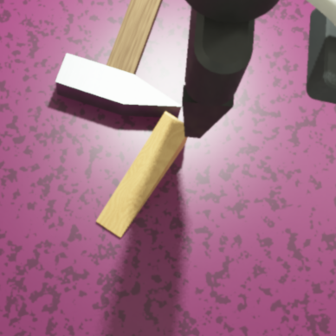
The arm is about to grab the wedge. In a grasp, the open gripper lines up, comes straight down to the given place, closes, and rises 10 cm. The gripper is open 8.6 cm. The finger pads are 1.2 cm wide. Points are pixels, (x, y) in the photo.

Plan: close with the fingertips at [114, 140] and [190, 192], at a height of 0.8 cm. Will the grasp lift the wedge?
Yes.
